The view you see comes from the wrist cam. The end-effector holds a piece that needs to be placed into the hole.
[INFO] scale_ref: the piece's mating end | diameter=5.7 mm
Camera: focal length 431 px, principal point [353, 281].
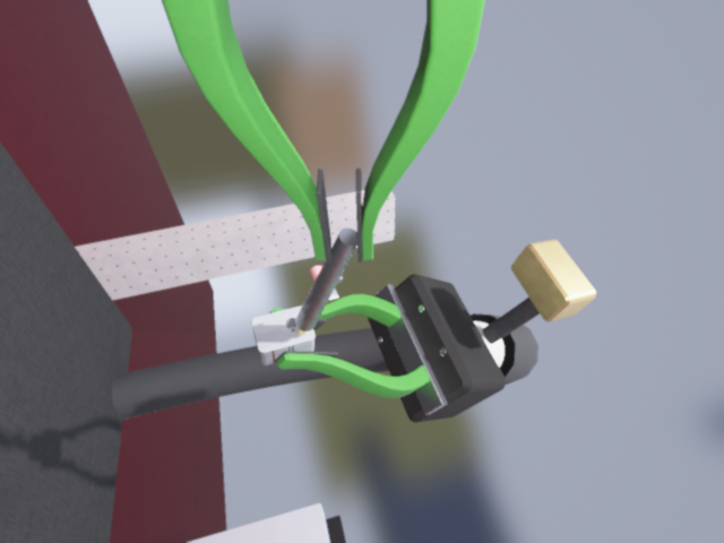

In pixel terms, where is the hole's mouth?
[291, 323]
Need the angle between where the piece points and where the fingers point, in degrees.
20°
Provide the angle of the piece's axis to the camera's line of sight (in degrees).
27°
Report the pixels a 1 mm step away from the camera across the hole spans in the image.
1.7
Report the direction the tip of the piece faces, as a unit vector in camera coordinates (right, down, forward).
[-0.31, 0.50, 0.81]
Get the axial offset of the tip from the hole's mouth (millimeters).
2.8 mm
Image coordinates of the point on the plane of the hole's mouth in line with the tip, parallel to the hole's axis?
[300, 333]
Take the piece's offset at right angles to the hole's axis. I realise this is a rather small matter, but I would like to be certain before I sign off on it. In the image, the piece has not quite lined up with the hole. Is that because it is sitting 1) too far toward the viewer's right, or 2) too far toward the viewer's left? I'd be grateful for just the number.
1
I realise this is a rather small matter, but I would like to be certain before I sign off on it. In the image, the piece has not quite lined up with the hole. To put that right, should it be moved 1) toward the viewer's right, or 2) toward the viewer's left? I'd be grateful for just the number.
2
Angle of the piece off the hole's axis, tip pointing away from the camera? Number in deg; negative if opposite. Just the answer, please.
3
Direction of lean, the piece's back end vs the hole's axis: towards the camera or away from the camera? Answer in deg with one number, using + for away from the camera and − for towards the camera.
-3
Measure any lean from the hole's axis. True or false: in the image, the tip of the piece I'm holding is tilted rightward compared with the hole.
False
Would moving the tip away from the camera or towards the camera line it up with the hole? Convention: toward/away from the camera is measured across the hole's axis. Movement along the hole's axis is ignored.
Away
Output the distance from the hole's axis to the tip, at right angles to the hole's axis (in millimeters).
7.6 mm
